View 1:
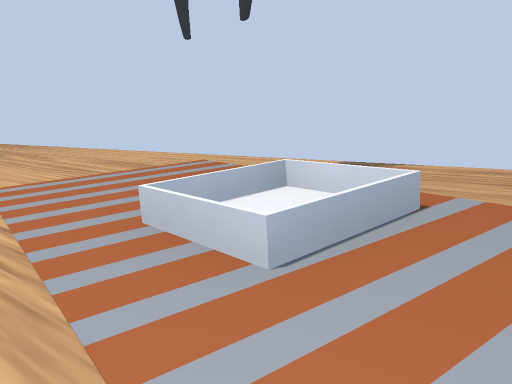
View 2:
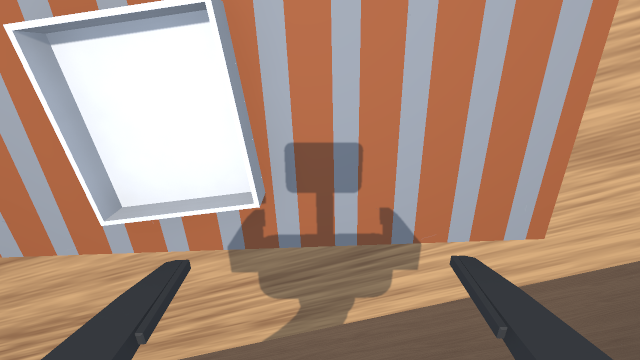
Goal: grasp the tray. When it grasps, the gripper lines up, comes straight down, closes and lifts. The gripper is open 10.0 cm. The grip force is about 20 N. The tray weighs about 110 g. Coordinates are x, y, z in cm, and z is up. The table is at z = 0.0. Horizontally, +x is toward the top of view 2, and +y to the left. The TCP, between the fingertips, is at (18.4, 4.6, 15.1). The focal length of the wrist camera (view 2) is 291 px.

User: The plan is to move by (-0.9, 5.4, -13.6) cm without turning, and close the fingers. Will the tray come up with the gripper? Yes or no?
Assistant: Yes

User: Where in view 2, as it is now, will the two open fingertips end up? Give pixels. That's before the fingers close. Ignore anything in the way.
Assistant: (192, 165) and (313, 164)
